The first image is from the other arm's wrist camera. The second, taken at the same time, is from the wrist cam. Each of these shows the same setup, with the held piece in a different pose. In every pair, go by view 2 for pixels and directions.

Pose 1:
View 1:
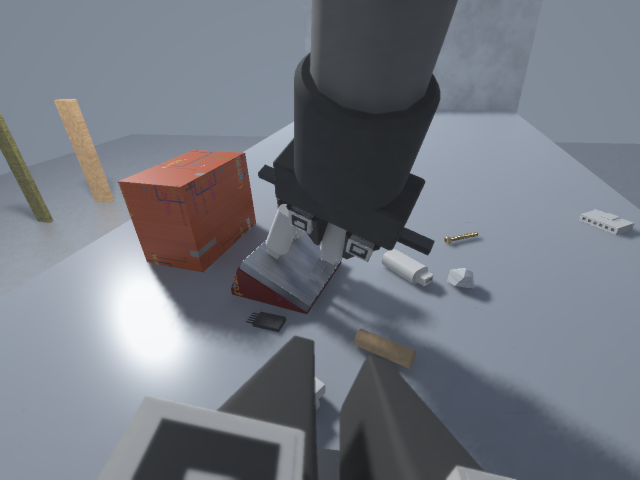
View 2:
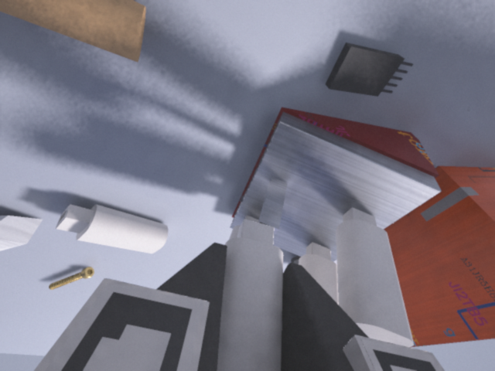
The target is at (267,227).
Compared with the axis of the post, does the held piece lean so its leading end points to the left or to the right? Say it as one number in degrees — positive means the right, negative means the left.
-7.3
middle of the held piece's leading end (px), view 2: (256,227)
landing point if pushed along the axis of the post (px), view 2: (256,225)

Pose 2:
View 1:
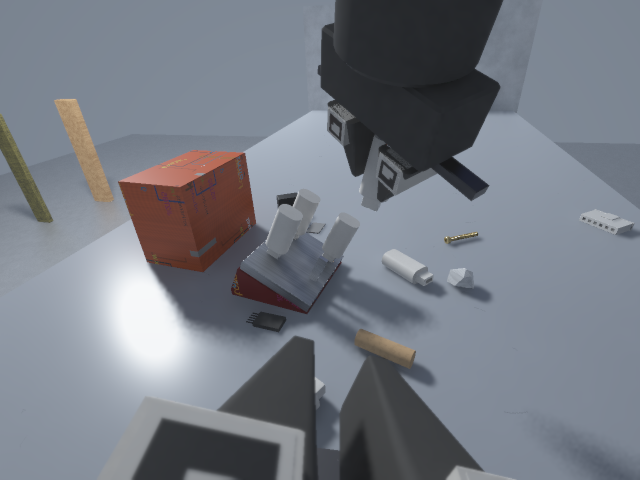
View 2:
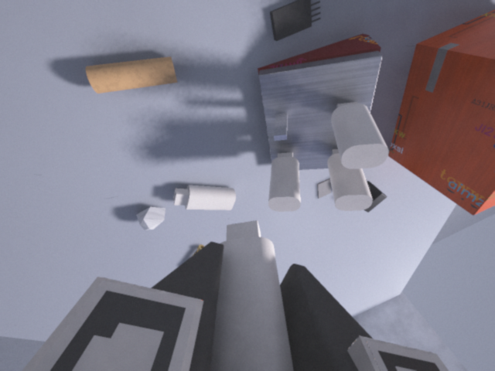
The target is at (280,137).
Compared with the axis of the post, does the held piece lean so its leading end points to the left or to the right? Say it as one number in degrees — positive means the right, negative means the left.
-10.2
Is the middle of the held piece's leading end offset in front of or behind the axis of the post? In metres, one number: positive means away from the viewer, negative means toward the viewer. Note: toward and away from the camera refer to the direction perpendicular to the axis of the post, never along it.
-0.0032
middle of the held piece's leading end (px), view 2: (243,228)
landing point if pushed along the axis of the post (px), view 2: (259,131)

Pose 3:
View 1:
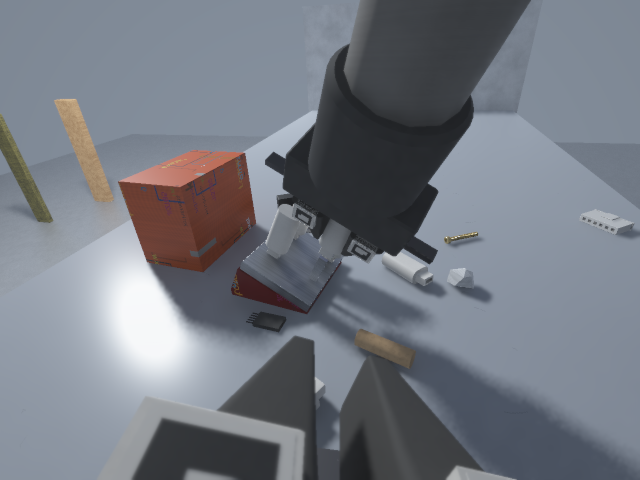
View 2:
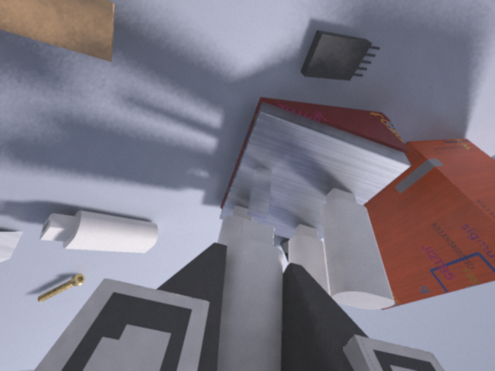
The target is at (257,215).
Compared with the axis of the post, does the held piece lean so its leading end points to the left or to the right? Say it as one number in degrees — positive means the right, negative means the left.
0.0
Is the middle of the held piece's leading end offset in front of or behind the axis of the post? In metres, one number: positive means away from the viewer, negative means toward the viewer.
0.0000
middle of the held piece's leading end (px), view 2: (256,227)
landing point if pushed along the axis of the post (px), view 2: (257,215)

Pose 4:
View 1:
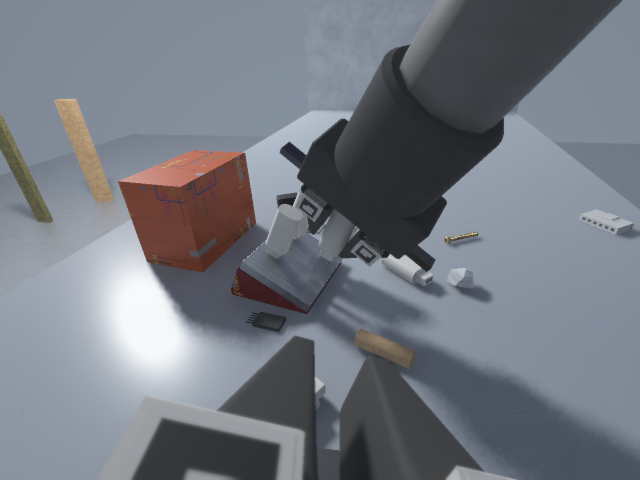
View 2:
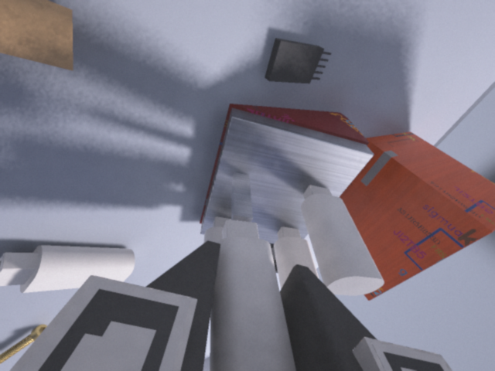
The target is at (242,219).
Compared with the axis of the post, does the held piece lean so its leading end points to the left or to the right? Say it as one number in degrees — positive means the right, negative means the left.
-3.2
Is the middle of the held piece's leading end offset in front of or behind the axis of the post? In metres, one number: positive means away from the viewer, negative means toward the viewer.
+0.0005
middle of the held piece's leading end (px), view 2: (239,226)
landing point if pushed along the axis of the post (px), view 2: (239,220)
